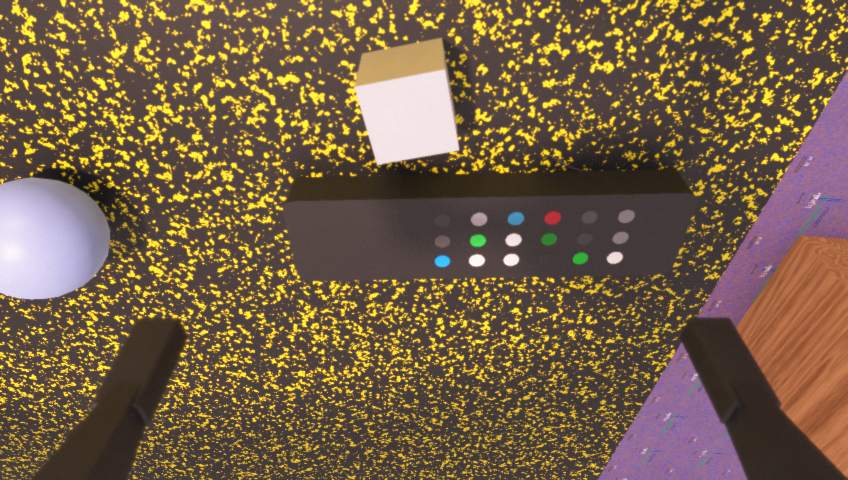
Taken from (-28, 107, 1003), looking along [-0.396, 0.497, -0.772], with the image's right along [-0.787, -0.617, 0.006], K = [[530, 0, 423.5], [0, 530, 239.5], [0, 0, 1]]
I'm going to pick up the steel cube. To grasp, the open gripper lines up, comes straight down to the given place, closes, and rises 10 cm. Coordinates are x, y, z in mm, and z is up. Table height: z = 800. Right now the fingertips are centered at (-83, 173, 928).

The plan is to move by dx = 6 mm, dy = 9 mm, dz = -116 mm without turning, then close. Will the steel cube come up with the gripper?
Yes

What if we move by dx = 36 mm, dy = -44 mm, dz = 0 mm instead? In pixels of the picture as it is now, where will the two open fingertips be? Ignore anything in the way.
(64, 63) and (798, 66)

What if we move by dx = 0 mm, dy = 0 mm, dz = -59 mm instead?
(252, 176) and (607, 176)
